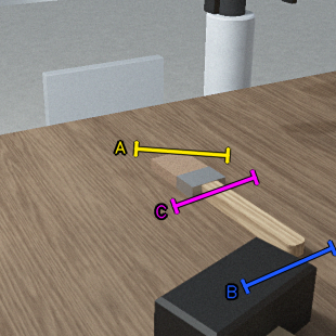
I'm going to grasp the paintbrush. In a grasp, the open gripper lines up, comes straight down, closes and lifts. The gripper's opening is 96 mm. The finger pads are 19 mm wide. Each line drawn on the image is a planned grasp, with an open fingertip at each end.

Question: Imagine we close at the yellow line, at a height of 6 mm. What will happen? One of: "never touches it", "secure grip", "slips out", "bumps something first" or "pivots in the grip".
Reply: slips out
